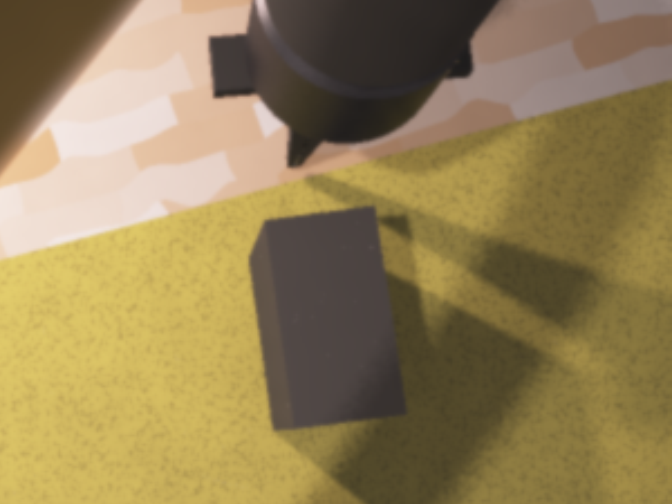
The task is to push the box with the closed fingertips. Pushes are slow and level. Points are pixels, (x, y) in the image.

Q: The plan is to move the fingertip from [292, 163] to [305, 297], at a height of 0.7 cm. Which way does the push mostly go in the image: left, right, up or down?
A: down

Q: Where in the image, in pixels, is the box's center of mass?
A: [319, 328]

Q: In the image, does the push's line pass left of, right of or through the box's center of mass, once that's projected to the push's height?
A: Through it

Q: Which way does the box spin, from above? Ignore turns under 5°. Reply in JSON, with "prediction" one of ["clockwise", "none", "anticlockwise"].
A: {"prediction": "none"}
